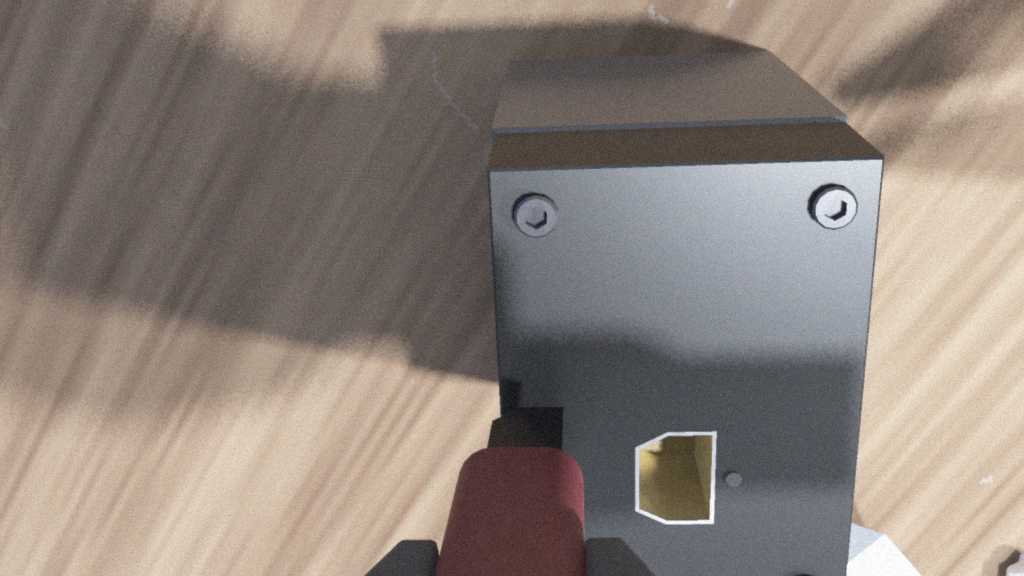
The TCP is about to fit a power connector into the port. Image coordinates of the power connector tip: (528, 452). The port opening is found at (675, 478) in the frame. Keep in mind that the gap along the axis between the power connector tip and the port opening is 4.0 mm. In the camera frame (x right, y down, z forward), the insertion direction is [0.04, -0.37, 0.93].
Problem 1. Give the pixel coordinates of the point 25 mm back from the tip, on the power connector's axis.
(517, 558)
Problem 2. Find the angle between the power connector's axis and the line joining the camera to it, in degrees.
25°
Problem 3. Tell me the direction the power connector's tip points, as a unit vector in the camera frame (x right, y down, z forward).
[0.06, -0.28, 0.96]
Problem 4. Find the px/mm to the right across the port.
7.9
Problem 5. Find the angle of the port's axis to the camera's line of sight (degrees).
33°
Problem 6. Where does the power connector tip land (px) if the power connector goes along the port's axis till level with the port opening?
(529, 435)
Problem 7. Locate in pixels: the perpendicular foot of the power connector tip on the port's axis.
(678, 496)
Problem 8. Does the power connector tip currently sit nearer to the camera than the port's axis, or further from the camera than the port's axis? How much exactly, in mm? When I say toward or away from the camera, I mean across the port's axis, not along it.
Nearer, 7.7 mm
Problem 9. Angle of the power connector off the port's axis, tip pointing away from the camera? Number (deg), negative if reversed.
6
